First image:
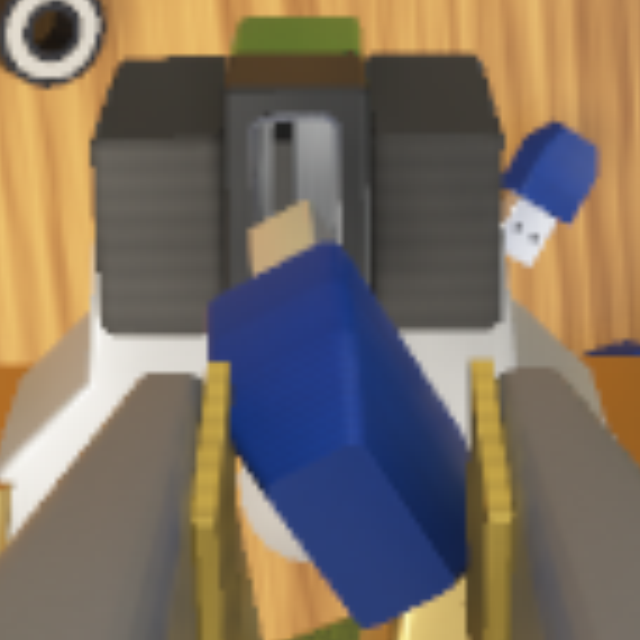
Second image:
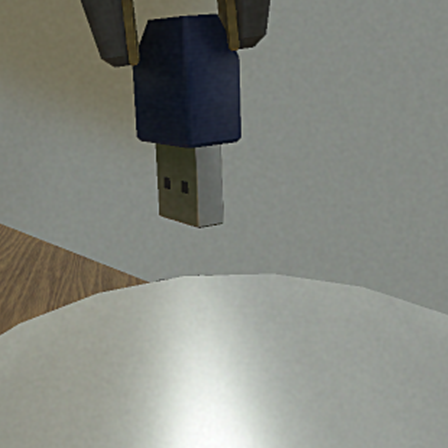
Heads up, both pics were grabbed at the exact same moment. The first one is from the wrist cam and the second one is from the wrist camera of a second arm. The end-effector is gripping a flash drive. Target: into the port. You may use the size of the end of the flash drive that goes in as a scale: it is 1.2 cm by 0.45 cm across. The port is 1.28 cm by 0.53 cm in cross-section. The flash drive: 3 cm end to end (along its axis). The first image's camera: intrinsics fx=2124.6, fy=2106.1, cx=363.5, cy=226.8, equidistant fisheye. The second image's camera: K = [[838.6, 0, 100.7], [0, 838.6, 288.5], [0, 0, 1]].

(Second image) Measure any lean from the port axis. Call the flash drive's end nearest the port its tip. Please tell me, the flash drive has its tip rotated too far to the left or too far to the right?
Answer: Too far to the left.
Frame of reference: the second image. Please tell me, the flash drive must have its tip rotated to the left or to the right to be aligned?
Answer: To the right.
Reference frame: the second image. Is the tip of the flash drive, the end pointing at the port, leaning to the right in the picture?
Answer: No
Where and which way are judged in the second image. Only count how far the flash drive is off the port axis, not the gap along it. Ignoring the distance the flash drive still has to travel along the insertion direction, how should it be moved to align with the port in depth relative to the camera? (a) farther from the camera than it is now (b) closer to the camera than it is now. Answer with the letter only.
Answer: a
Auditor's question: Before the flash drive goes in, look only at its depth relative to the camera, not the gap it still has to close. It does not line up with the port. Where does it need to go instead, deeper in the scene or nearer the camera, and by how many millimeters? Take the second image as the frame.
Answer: Deeper in the scene, 2.3 mm
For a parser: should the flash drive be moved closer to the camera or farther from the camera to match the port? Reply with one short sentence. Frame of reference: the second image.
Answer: It should be moved farther from the camera.
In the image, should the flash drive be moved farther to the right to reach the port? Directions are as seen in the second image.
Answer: No
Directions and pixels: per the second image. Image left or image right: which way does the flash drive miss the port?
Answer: Image right
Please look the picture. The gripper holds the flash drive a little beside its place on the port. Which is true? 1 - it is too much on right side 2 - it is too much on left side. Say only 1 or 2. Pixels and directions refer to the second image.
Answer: 1
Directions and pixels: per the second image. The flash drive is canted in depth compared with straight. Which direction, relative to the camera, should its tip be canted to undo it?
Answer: Toward the camera
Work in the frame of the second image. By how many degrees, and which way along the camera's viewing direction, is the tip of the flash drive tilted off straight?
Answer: 10° away from the camera
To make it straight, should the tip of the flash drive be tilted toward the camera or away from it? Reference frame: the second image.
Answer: The tip should be tilted 10° toward the camera.
